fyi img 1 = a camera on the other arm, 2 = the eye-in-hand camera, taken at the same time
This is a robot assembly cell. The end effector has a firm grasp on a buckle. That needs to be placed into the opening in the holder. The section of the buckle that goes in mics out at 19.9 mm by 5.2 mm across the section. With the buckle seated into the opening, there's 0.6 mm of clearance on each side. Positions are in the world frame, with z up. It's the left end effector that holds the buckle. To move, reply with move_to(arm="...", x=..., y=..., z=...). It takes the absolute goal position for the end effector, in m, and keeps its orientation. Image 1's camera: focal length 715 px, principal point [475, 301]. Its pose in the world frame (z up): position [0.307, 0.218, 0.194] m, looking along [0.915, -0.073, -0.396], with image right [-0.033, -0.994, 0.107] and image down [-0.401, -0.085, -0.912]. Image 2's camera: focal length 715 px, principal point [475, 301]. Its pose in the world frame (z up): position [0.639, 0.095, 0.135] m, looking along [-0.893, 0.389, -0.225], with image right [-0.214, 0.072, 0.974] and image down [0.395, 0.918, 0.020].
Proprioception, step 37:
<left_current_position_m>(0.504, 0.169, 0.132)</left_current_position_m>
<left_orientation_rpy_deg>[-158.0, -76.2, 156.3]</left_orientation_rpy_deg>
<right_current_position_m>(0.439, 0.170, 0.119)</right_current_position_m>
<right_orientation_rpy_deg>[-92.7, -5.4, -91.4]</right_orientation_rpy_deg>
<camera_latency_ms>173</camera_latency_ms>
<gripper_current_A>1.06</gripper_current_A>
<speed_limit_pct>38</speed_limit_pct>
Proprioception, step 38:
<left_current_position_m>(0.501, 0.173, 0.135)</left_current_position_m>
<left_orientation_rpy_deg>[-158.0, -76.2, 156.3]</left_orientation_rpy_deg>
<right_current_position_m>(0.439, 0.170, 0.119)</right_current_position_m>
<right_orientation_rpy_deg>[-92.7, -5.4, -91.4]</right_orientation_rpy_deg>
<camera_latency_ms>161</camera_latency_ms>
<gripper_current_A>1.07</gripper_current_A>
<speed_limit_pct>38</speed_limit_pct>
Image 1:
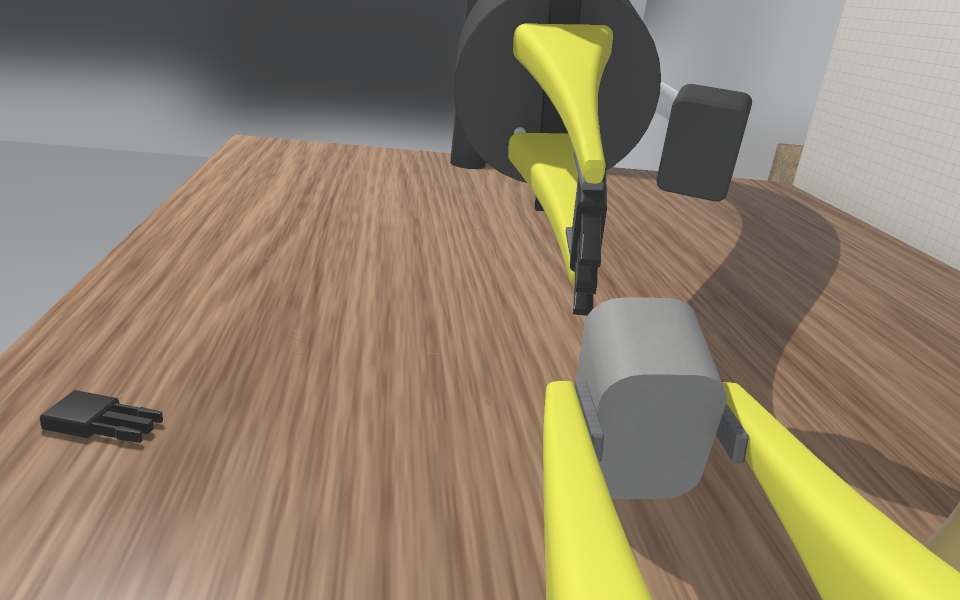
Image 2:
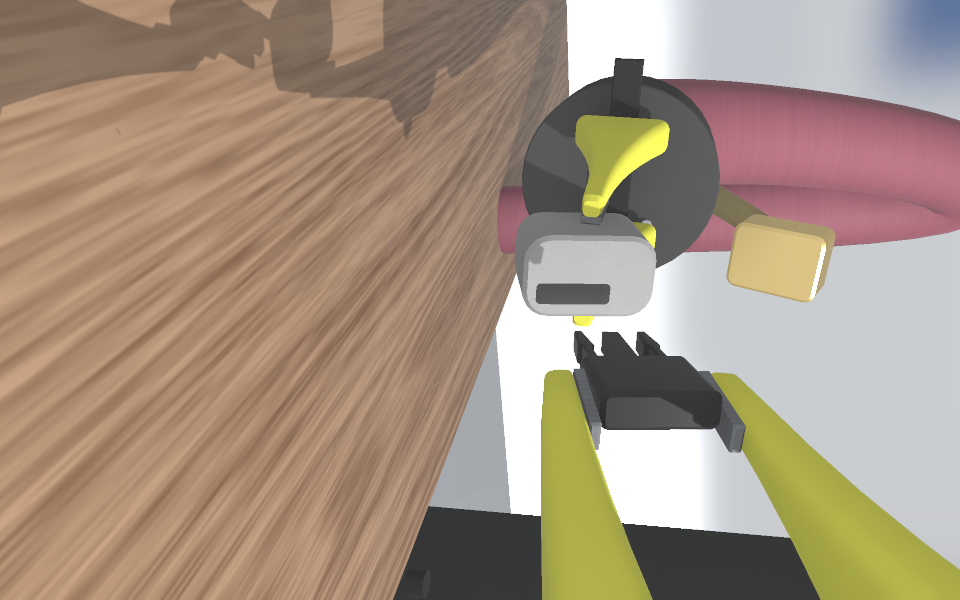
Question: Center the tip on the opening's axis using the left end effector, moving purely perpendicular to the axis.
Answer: move_to(arm="left", x=0.502, y=0.170, z=0.130)
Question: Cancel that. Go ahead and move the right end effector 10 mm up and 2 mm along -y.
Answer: move_to(arm="right", x=0.439, y=0.168, z=0.129)
